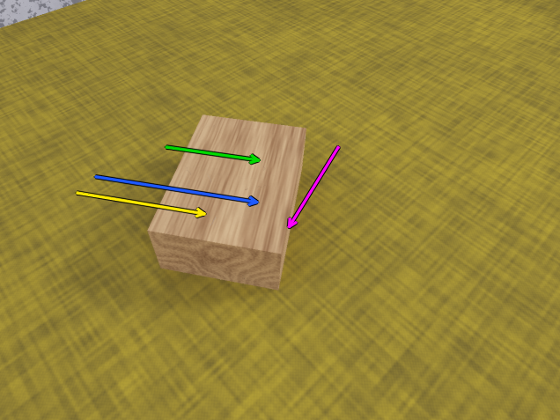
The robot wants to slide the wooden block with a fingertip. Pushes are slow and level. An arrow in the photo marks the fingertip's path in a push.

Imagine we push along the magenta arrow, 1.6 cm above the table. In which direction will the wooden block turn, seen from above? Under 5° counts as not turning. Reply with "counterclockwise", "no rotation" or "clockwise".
clockwise
